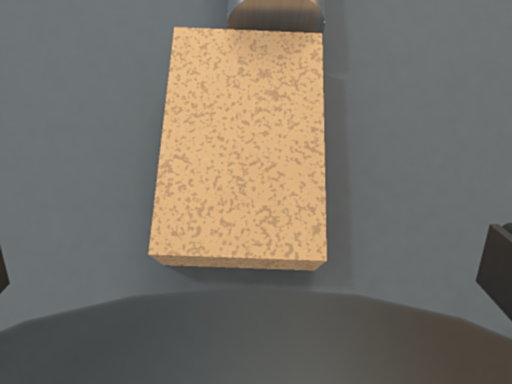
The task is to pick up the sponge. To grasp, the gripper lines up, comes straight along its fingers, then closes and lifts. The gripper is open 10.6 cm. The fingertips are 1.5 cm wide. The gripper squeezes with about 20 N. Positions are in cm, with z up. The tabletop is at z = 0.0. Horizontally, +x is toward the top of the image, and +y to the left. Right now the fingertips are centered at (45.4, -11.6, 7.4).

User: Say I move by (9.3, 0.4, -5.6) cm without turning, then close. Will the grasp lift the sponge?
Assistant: Yes.
